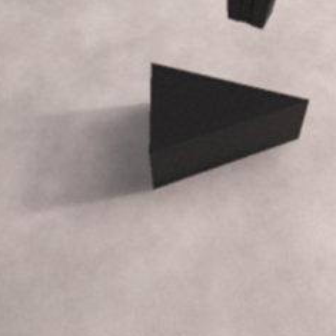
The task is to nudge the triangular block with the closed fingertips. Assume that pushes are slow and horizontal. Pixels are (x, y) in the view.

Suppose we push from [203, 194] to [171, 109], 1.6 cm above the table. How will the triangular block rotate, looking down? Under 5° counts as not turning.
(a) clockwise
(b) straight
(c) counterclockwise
a
